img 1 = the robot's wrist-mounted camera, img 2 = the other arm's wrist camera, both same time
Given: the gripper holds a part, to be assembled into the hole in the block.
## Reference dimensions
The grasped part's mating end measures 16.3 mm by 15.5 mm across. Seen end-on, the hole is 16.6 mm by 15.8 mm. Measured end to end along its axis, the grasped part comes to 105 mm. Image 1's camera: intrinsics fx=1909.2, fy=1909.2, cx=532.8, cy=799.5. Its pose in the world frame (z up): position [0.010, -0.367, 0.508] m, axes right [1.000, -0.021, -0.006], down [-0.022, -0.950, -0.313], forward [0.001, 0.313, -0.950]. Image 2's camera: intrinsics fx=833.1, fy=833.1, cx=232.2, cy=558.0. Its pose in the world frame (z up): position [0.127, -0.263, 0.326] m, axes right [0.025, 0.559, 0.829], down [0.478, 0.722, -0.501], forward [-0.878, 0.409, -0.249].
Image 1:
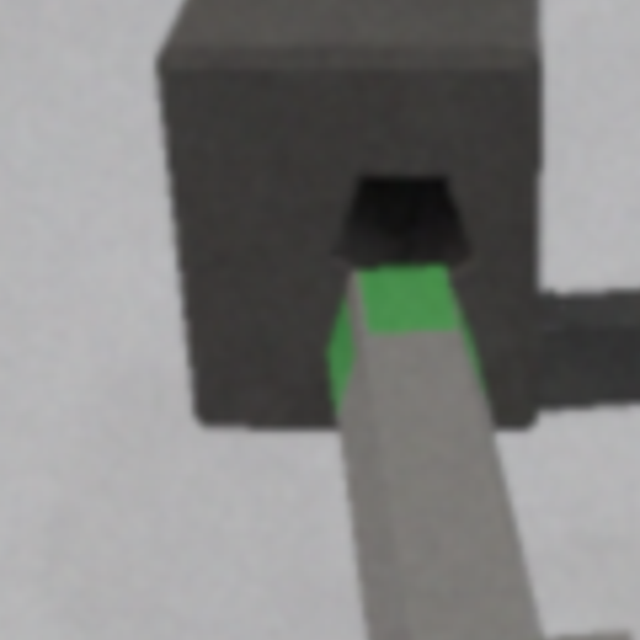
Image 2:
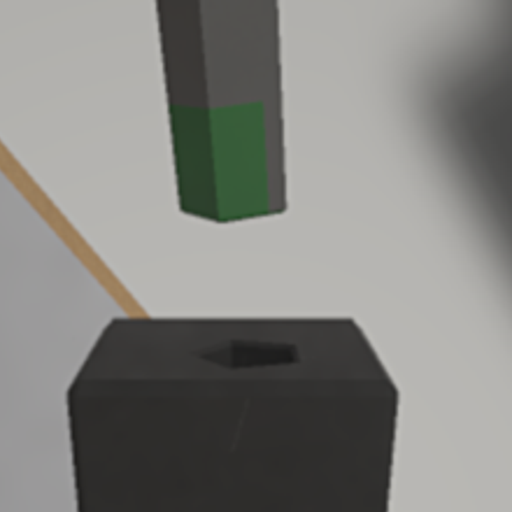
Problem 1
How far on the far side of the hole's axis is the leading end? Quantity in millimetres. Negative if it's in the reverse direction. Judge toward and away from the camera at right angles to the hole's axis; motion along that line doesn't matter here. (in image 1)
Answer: 1.7
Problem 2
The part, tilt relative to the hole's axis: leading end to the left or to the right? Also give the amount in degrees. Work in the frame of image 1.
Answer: left, 8 degrees
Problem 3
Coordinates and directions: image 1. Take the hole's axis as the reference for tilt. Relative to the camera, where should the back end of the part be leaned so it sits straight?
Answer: Toward the camera
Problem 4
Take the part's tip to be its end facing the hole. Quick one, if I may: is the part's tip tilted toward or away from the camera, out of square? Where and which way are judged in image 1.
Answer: Toward
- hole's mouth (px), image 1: (404, 236)
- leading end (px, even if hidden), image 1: (399, 324)
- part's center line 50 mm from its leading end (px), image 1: (449, 587)
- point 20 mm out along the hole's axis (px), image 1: (396, 304)
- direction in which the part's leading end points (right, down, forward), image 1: [-0.14, -0.67, 0.73]
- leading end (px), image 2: (237, 209)
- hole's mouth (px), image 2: (248, 353)
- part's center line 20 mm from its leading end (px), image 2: (225, 50)
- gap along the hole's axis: 21.2 mm
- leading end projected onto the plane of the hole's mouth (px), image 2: (237, 353)
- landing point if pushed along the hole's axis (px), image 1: (407, 251)
